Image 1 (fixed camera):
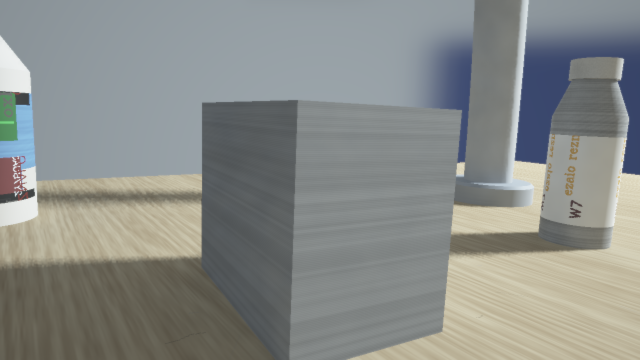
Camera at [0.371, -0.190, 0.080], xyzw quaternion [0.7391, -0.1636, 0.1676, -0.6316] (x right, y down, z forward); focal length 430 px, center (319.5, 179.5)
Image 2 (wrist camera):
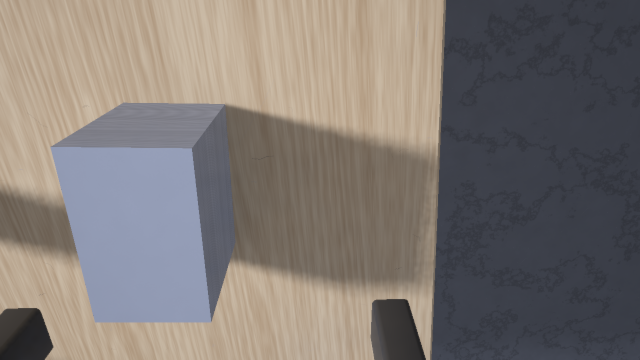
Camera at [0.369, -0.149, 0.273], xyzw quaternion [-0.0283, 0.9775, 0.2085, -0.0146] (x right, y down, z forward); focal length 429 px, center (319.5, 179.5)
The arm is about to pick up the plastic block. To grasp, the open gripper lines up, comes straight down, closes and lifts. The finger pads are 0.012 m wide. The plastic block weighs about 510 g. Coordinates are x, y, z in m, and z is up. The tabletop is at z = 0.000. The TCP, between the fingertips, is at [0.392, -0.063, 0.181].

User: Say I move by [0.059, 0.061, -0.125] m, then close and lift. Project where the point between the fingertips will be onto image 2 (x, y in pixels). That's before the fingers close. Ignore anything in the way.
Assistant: [160, 249]

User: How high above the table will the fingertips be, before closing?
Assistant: 0.056 m

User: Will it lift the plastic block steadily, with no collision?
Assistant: Yes.

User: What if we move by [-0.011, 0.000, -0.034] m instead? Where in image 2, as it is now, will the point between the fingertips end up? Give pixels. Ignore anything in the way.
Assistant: [263, 256]

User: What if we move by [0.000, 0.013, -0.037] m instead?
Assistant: [233, 279]

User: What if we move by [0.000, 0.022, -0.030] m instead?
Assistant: [230, 312]

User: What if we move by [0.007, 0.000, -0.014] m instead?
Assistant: [196, 290]

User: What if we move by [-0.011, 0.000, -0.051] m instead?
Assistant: [266, 230]

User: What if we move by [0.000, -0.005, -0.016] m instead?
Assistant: [221, 274]

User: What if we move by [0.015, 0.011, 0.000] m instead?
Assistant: [158, 351]
